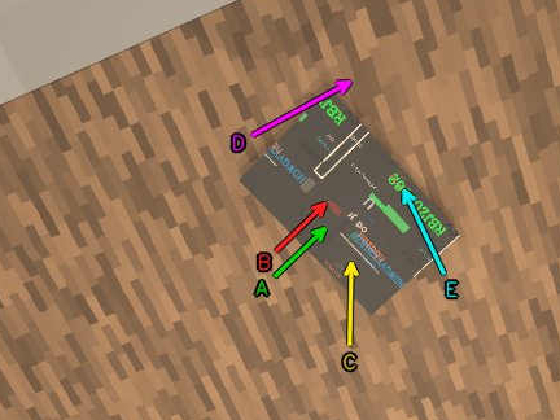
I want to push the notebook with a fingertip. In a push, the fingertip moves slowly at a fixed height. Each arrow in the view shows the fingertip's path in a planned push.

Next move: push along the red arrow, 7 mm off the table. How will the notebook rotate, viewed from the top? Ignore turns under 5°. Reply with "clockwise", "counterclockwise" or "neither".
clockwise
